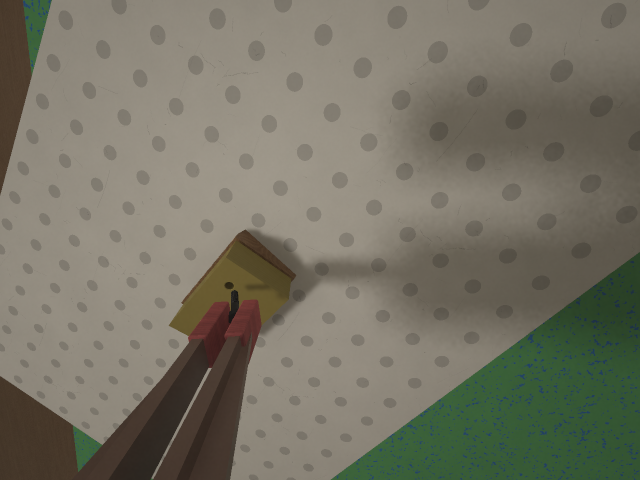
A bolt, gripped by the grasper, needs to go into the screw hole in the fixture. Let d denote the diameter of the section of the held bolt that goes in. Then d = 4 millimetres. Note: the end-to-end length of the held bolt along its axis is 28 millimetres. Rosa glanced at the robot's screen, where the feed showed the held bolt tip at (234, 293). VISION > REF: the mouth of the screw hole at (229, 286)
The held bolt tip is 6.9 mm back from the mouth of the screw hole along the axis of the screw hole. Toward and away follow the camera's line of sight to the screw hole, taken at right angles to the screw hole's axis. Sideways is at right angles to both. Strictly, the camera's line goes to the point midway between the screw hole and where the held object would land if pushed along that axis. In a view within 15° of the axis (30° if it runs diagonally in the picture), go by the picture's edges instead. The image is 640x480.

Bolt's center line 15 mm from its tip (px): (235, 305)
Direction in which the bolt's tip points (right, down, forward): [-0.33, -0.23, 0.92]
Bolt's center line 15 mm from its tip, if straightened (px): (226, 311)
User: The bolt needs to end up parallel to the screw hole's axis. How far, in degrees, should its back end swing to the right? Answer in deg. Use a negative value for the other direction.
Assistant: -10
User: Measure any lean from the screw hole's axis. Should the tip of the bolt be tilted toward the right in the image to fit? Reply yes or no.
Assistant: yes
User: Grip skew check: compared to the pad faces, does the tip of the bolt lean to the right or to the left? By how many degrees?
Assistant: 18 deg left
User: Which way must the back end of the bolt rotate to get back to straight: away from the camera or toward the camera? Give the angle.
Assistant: Away from the camera, 18°
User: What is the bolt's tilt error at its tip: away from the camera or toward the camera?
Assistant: The tip is off by 18° away from the camera.
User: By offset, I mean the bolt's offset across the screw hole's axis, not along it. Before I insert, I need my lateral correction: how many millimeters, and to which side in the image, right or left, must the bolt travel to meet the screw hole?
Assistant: 4.3 mm, left
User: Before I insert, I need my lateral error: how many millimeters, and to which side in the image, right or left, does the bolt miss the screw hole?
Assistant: 4.3 mm, right
